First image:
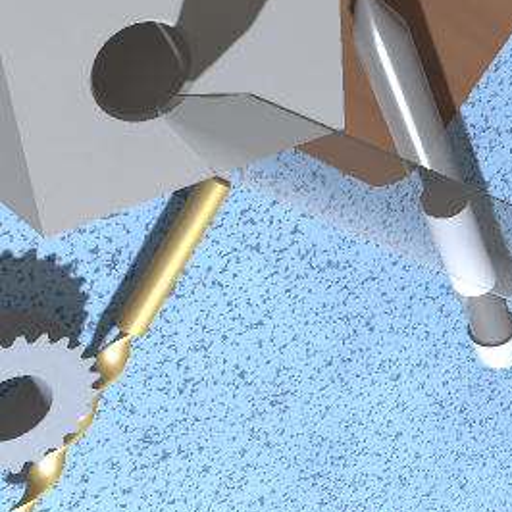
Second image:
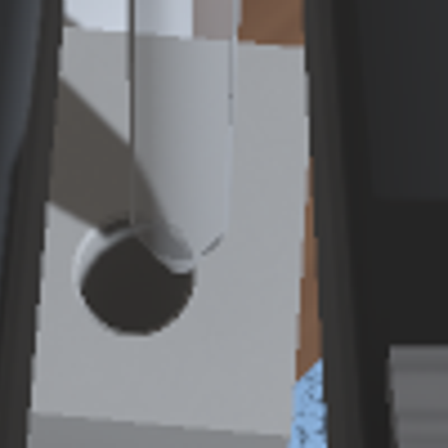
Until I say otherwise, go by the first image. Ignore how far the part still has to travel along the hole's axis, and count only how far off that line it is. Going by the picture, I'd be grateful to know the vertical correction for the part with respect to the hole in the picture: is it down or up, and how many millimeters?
Up, 1.4 mm

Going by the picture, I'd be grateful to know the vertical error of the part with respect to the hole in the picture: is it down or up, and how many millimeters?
Down, 1.4 mm

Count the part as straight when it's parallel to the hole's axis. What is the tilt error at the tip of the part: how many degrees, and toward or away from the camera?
8° toward the camera

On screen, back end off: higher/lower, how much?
Higher, 14°

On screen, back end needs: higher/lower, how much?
Lower, 14°

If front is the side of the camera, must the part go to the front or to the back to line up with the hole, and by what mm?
To the front, 3.8 mm.

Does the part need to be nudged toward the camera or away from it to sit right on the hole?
Toward it
